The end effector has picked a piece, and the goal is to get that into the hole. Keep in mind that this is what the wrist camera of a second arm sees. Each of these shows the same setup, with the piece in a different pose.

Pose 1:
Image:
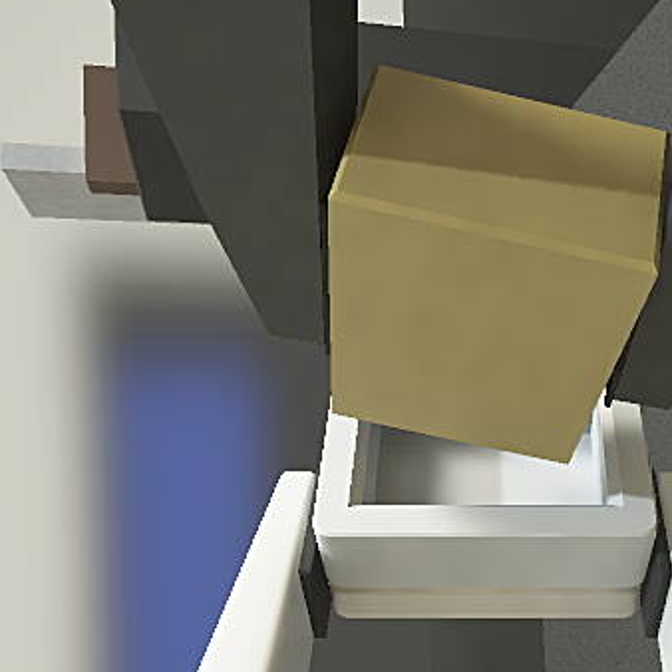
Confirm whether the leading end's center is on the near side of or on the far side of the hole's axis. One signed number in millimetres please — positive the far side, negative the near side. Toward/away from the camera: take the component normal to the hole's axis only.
+0.3
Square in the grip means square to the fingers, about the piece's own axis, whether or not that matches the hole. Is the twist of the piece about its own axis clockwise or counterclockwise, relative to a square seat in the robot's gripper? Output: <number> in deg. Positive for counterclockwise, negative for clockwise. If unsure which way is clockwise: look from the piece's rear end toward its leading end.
0
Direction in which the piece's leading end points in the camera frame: [-0.14, 0.47, 0.87]

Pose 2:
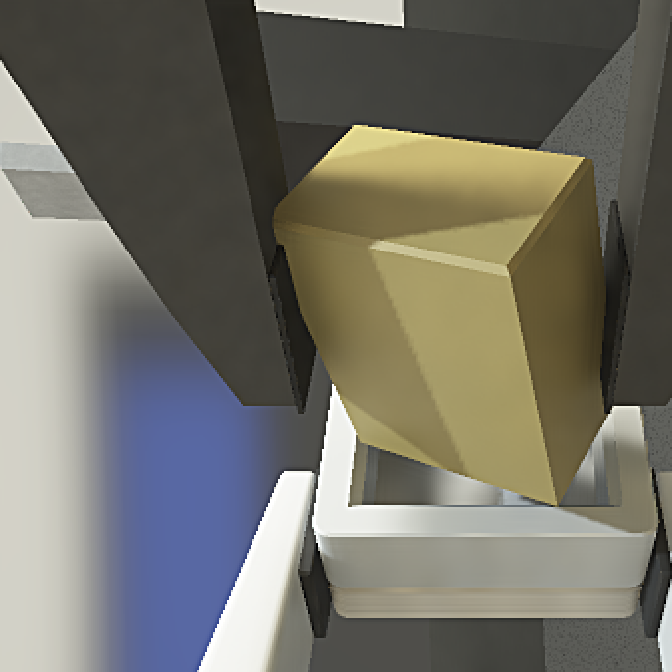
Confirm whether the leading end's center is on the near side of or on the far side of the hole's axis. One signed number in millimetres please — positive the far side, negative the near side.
-0.9
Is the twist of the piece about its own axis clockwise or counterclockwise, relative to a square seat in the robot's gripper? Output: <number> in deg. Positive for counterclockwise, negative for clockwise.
-28
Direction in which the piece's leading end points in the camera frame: [0.18, 0.61, 0.77]

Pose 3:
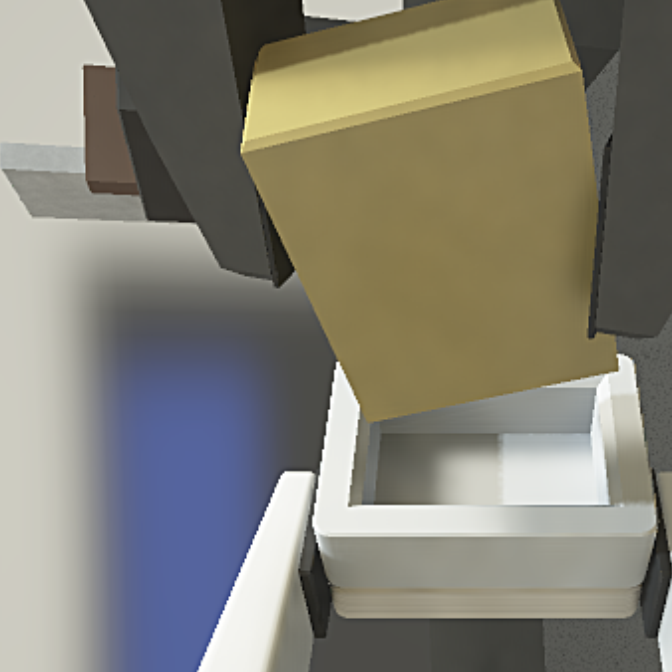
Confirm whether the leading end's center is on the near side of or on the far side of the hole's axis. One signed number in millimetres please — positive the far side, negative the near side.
-0.5
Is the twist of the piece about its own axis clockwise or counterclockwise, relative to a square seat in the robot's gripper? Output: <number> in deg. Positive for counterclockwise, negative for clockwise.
+22
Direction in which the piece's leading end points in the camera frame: [0.20, 0.61, 0.77]
